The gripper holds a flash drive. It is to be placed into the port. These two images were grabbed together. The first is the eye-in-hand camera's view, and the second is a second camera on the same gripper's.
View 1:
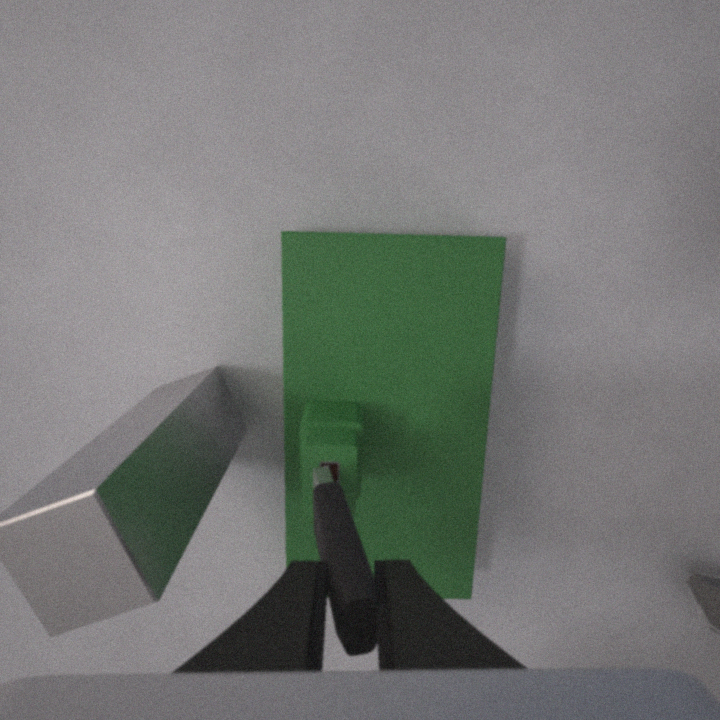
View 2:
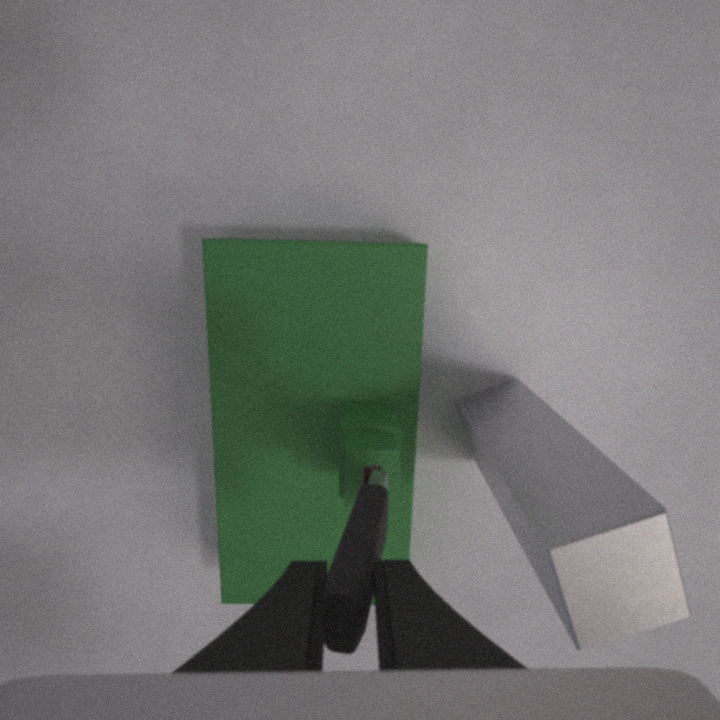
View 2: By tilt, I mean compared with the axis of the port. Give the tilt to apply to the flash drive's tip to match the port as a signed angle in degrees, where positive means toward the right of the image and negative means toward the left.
-11°

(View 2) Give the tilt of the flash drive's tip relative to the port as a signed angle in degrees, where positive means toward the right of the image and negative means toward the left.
+11°

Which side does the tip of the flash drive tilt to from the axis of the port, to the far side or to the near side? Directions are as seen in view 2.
far side

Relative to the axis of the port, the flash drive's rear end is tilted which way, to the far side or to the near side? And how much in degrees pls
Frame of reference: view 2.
2° to the near side

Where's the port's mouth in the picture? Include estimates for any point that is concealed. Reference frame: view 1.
(329, 482)

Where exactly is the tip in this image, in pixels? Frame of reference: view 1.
(321, 485)

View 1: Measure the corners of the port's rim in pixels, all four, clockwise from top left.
(321, 462), (338, 463), (337, 501), (320, 501)

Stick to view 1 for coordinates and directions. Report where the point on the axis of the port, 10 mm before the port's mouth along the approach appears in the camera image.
(327, 500)

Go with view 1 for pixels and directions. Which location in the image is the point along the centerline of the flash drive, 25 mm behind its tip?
(335, 538)

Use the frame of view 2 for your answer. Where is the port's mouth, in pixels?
(371, 486)

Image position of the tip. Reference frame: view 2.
(380, 488)

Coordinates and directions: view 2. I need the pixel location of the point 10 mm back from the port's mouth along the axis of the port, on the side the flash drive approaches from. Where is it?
(373, 504)

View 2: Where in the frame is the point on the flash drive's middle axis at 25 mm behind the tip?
(365, 539)

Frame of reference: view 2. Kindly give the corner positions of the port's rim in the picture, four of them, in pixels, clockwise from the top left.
(364, 467), (380, 467), (379, 505), (362, 505)

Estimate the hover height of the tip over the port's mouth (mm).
1.7

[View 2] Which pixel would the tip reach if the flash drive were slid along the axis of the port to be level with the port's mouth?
(379, 486)

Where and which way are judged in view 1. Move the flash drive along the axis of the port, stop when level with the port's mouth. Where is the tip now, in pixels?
(321, 482)
